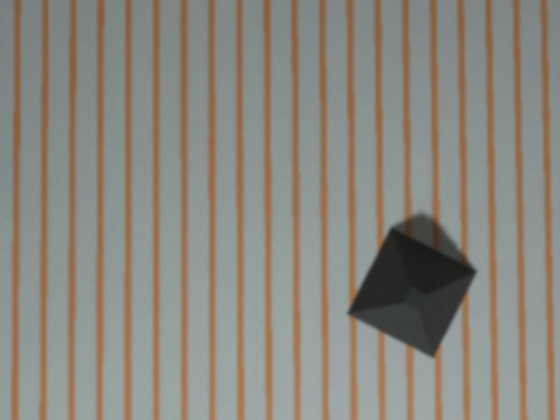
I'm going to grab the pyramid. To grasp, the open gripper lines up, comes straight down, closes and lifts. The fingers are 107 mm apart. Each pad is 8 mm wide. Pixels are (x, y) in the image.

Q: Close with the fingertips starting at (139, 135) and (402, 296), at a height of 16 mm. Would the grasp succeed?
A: No
